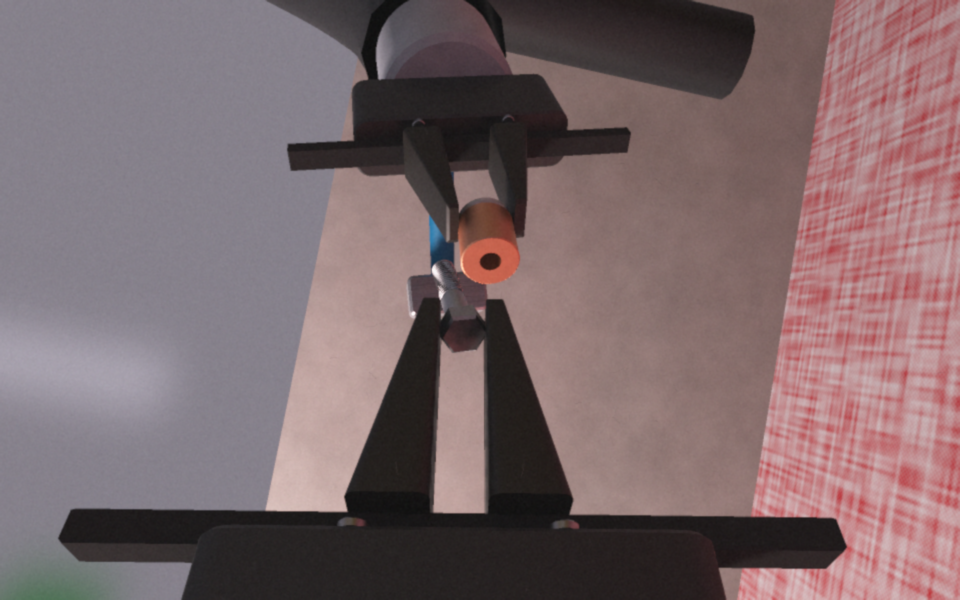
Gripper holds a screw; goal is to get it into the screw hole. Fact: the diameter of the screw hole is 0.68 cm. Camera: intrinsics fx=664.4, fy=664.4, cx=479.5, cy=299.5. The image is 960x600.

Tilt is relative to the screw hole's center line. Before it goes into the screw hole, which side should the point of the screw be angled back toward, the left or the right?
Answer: It should be angled back toward the right.
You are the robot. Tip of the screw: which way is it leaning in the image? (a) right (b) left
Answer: b
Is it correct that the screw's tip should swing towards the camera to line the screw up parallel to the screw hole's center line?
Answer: yes
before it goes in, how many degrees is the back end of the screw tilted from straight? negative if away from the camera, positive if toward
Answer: +9°
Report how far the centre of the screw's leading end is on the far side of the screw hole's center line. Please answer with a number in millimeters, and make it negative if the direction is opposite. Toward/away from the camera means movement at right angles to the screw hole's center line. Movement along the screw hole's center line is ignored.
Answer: -21
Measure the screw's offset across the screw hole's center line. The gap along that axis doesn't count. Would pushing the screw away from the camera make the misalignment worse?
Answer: No
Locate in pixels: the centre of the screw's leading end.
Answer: (443, 269)
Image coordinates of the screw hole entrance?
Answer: (490, 261)
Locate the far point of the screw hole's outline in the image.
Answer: (491, 270)
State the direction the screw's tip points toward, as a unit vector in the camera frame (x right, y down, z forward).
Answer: [-0.20, -0.50, 0.85]
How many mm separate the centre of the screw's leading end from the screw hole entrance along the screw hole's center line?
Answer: 29 mm
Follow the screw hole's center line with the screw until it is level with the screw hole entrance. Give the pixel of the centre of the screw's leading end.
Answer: (439, 208)
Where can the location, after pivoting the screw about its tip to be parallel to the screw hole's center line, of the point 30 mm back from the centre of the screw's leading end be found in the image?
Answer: (448, 351)
